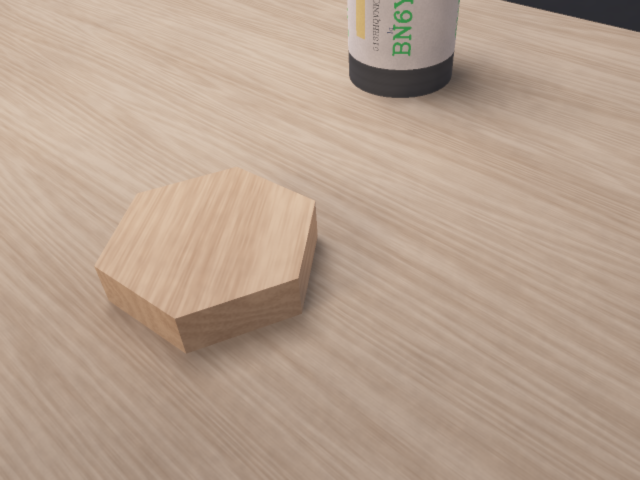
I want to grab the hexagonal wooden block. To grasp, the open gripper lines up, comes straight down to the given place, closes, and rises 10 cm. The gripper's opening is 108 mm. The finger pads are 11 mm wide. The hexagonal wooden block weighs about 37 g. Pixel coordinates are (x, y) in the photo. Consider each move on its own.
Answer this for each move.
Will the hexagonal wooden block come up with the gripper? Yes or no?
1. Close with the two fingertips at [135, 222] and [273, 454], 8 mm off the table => No
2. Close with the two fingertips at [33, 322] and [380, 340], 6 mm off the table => No
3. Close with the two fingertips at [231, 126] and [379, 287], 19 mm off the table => No
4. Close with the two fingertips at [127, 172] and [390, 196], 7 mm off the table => No
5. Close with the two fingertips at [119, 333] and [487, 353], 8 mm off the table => No
